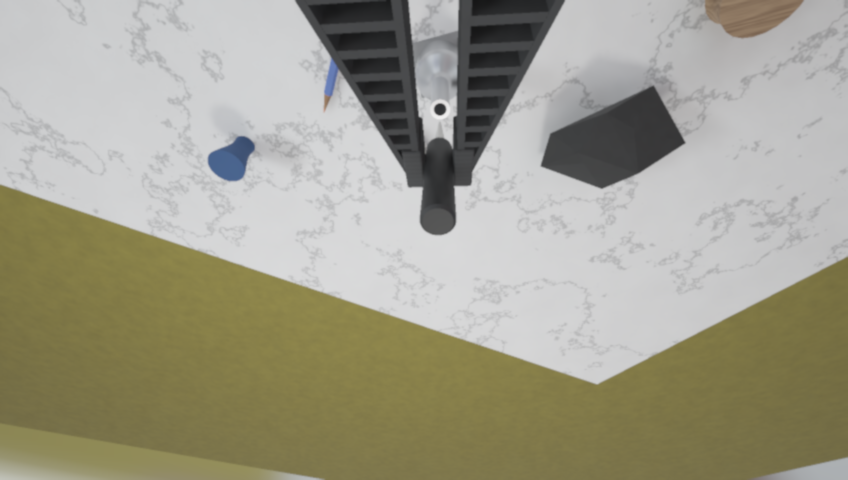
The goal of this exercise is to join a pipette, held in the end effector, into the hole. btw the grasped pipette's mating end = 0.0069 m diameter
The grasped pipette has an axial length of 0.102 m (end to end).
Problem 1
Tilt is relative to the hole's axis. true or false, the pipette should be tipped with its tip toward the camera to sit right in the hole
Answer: true

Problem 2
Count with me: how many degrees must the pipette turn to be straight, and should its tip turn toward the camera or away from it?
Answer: 7 degrees, toward the camera.

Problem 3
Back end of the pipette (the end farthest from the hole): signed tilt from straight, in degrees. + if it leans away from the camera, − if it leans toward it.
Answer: -7°
